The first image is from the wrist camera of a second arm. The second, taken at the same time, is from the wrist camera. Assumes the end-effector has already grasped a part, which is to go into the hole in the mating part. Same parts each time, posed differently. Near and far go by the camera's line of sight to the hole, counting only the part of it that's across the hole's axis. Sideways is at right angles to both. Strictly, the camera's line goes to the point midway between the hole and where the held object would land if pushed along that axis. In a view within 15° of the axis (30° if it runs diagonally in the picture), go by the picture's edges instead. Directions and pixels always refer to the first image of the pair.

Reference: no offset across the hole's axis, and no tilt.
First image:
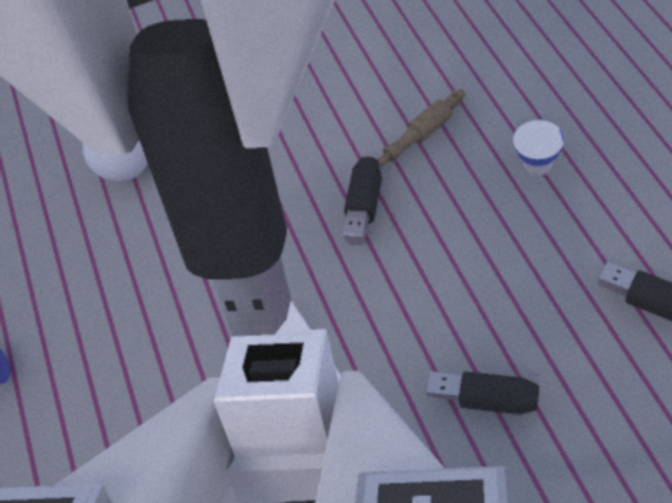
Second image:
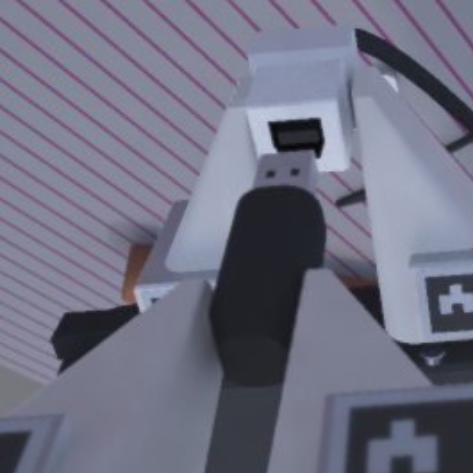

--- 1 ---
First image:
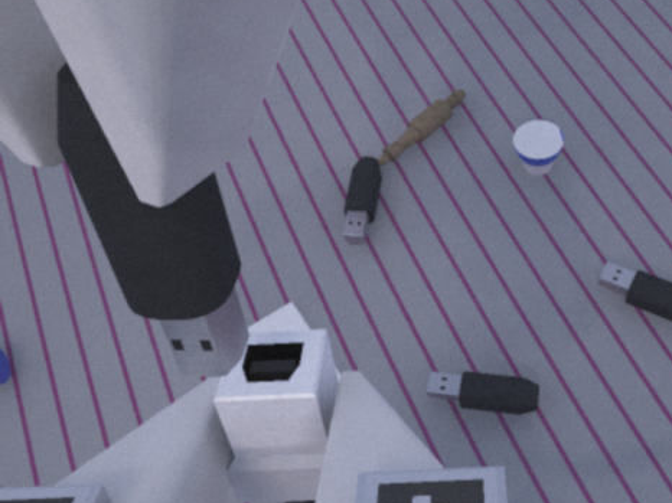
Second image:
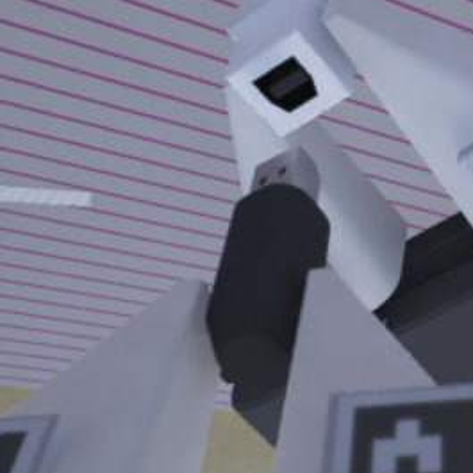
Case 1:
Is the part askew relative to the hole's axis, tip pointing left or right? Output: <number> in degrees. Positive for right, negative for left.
0
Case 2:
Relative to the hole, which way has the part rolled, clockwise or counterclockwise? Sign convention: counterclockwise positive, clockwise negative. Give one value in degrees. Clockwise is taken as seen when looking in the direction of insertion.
-4

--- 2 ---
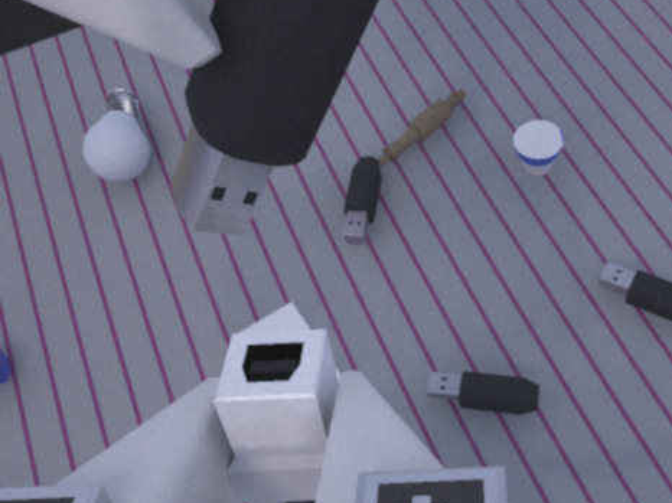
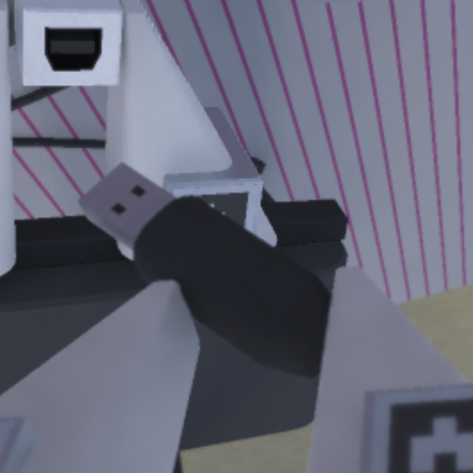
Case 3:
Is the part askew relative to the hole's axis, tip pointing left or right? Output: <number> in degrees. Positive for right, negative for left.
-29
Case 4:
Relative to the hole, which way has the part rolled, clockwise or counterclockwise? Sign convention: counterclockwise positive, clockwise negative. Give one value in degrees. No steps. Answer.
+24
